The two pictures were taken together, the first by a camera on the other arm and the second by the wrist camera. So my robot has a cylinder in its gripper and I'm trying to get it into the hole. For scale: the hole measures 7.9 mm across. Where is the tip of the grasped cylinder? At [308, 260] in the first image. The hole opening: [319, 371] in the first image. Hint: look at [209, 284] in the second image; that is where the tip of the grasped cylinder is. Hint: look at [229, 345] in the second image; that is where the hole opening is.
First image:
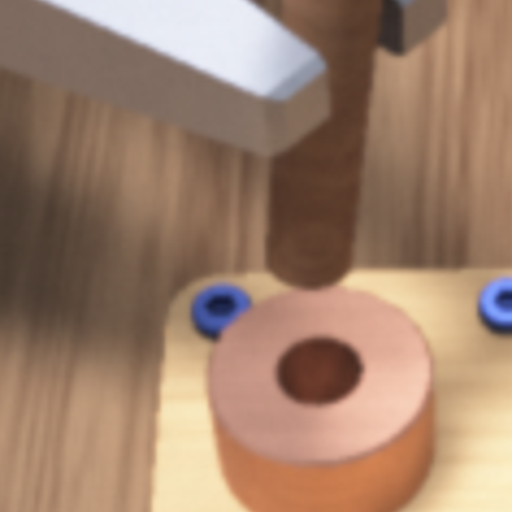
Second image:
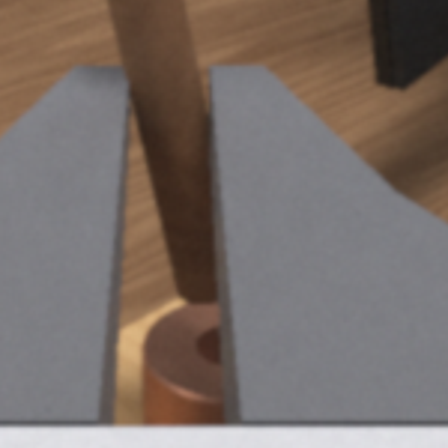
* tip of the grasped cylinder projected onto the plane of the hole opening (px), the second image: [208, 360]
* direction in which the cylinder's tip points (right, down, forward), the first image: [-0.08, 0.63, 0.78]
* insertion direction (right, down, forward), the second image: [0.00, 0.91, 0.42]
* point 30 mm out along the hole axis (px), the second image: [234, 114]
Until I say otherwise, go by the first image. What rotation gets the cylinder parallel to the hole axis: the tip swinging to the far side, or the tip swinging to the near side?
far side
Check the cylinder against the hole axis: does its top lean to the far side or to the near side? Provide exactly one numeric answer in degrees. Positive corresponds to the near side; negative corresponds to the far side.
-7.8
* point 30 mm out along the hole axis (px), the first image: [295, 126]
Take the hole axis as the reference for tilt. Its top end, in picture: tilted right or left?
right
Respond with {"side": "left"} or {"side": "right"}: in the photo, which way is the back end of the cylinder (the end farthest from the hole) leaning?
{"side": "right"}
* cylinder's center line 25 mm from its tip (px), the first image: [331, 8]
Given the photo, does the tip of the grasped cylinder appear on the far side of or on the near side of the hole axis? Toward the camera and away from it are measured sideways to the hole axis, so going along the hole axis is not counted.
far side
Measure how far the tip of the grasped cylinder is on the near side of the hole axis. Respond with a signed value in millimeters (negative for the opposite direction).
-3.8
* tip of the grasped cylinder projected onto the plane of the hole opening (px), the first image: [315, 337]
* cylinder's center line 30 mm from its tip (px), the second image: [154, 41]
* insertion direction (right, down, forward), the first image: [0.06, 0.51, 0.86]
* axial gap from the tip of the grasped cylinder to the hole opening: 10.3 mm
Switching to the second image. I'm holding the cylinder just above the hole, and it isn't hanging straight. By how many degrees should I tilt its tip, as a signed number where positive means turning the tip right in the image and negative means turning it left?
-11.4°
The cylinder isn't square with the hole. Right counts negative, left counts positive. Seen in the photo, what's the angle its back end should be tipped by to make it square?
-11.4°
